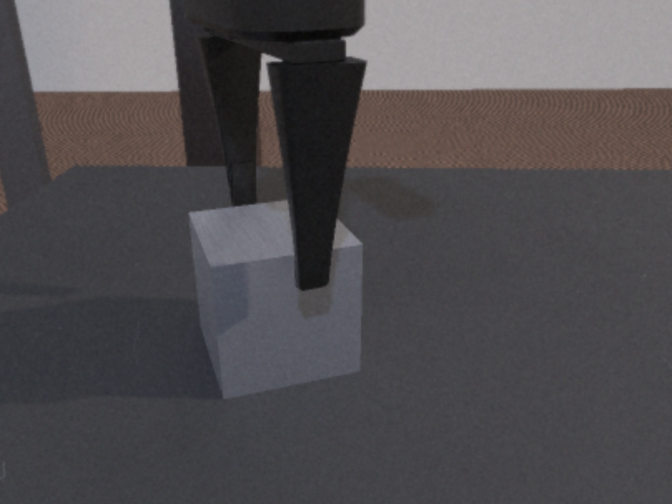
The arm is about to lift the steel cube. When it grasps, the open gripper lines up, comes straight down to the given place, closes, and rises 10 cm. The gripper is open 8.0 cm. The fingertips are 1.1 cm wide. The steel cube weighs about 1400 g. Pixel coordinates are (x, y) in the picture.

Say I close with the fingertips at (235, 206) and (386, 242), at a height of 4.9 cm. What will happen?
It slips out as the fingers close.
